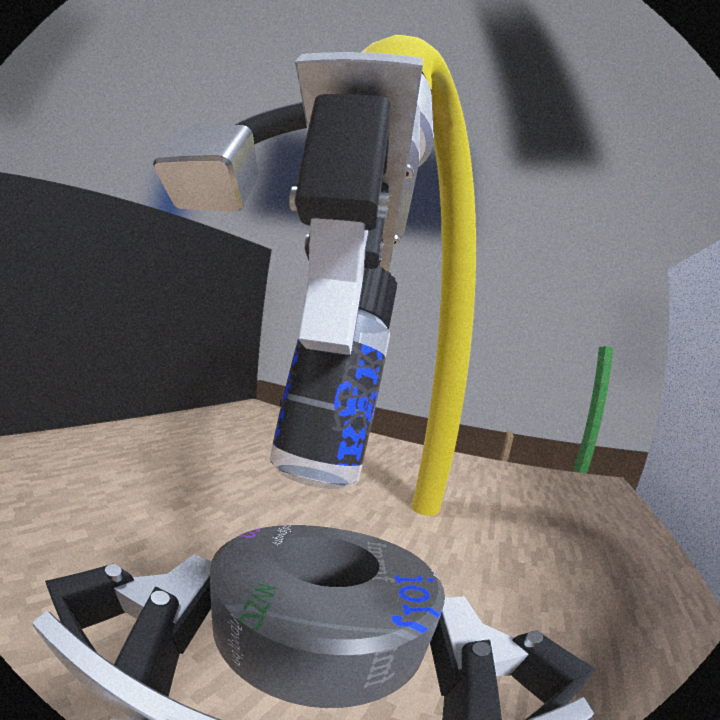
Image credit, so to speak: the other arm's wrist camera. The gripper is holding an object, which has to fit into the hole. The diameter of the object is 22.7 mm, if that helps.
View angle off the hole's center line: 61°
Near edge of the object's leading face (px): (309, 485)
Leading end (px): (312, 476)
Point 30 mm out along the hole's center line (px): (343, 453)
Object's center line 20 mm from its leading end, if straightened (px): (324, 397)
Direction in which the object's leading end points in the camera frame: [-0.22, 0.96, -0.18]
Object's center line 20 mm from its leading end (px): (330, 398)
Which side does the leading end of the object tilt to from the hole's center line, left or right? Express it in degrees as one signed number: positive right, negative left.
-4
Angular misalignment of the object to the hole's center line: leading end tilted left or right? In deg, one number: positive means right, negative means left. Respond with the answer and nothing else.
-4
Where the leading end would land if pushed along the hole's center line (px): (301, 555)
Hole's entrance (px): (327, 558)
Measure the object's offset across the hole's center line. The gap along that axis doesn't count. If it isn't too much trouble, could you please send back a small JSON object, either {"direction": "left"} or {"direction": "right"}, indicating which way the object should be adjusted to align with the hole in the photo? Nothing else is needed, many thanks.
{"direction": "right"}
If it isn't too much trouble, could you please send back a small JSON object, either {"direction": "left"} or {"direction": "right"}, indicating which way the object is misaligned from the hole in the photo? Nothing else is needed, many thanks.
{"direction": "left"}
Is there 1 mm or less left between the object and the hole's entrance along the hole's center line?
No
